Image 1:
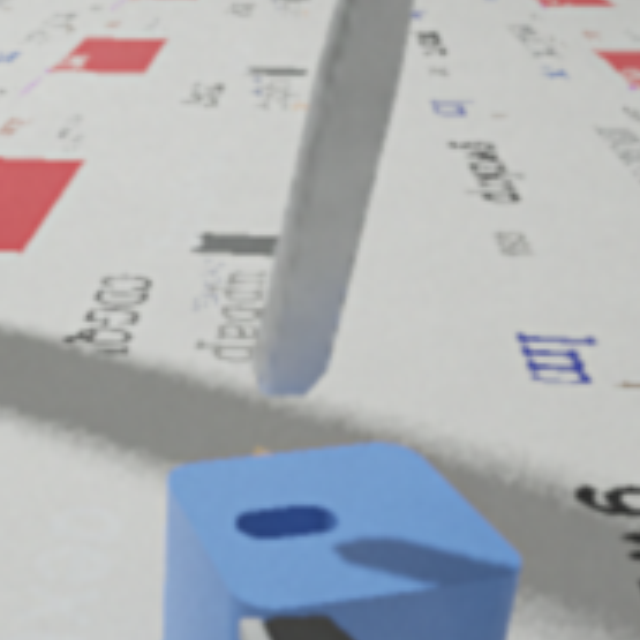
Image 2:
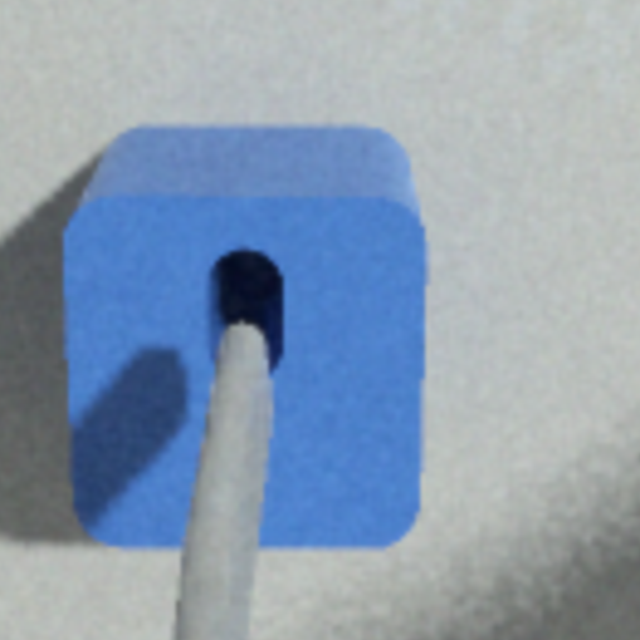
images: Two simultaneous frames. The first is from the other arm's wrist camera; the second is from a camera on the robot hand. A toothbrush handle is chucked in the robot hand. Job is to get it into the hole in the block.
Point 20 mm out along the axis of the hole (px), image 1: (296, 404)
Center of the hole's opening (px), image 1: (286, 521)
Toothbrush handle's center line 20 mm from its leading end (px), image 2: (236, 448)
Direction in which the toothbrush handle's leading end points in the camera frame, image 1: [-0.14, 0.89, 0.43]
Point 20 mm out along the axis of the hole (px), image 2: (238, 368)
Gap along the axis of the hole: 21.7 mm
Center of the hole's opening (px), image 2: (245, 316)
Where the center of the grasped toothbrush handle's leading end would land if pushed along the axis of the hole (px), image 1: (274, 519)

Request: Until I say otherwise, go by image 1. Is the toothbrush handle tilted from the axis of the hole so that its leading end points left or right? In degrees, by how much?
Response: 8° left

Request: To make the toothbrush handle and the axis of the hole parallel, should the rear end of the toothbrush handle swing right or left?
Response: Left
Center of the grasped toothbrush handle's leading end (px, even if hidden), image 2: (248, 359)
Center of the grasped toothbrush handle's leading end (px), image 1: (283, 392)
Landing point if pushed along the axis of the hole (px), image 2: (255, 303)

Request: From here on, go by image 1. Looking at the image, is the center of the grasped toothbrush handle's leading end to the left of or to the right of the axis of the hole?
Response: Left

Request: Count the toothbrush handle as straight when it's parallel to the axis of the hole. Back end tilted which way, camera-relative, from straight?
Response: Away from the camera.

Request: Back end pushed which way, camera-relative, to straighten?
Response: Toward the camera.
